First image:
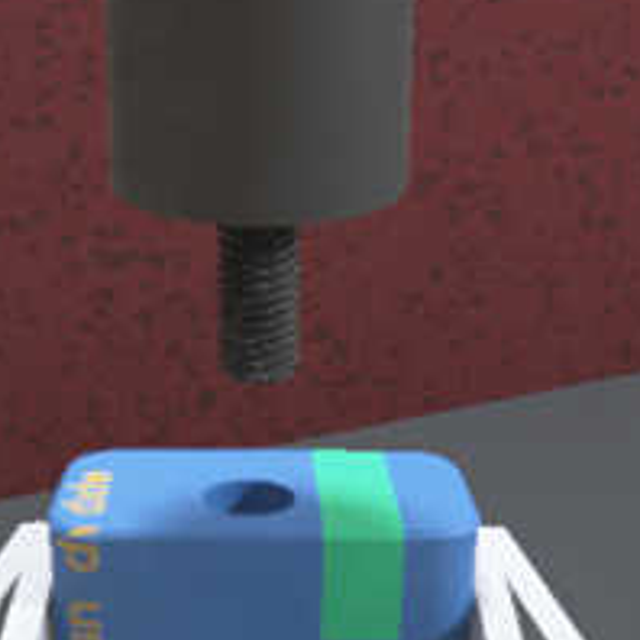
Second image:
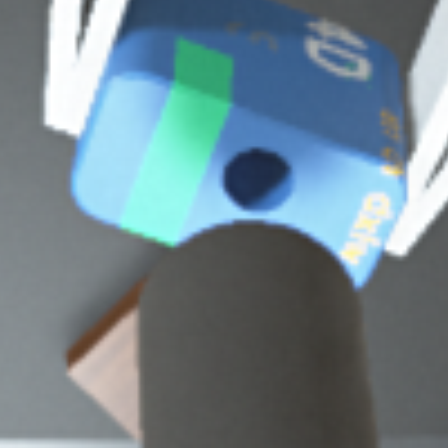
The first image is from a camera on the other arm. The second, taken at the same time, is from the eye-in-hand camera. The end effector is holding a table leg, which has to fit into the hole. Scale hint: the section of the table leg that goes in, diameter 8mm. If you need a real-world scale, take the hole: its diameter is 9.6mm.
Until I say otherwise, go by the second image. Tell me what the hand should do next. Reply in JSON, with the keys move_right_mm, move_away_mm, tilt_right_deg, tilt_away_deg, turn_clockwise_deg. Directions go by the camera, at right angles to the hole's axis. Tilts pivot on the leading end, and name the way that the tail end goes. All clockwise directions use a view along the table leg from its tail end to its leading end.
{"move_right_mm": 1.6, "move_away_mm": -1.7, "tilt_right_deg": -3, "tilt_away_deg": 8, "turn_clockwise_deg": 0}
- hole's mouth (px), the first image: [249, 497]
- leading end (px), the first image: [258, 367]
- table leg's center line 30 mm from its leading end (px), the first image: [259, 50]
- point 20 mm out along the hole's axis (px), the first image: [249, 301]
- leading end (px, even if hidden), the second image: [244, 250]
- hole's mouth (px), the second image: [258, 181]
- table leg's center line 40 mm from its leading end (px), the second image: [257, 424]
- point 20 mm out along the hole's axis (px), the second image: [256, 273]
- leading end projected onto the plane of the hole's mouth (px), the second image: [245, 191]
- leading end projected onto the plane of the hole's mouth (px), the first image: [258, 489]
